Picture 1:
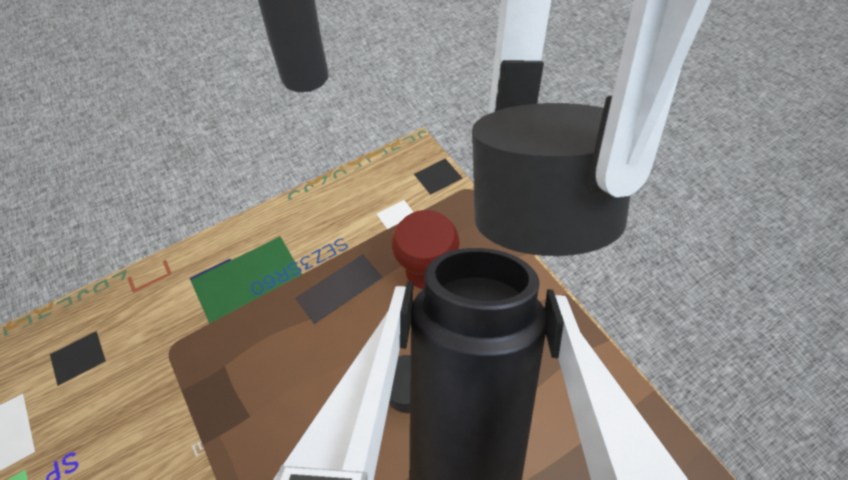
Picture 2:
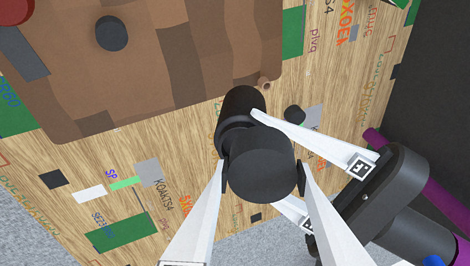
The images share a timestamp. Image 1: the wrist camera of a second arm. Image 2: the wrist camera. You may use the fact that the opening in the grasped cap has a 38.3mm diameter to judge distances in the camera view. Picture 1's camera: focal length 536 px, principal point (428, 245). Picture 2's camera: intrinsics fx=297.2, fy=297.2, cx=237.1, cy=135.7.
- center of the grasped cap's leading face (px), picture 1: (548, 217)
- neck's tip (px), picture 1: (481, 274)
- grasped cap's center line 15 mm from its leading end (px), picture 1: (550, 169)
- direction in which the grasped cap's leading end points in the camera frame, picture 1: [0.07, 0.86, 0.51]
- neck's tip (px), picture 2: (240, 149)
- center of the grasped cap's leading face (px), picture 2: (261, 152)
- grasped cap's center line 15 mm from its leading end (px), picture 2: (261, 165)
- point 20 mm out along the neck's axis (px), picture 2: (239, 162)
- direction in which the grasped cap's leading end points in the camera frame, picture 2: [0.06, -0.52, 0.85]
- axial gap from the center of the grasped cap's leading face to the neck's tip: 25 mm
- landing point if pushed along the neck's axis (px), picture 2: (260, 136)
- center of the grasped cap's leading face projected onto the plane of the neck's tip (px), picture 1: (537, 290)
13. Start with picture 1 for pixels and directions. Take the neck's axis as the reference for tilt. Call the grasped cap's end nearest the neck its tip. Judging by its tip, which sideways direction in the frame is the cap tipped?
Right
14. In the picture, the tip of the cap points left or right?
right
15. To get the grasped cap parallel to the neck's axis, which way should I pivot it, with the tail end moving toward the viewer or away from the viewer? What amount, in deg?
3 degrees away
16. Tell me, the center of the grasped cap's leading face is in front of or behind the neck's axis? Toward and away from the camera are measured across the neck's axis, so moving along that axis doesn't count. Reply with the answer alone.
in front
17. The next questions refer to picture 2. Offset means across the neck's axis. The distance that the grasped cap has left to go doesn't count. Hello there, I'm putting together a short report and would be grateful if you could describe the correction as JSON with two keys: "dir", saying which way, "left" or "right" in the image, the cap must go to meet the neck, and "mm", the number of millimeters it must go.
{"dir": "left", "mm": 15}
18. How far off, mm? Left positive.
-15 mm
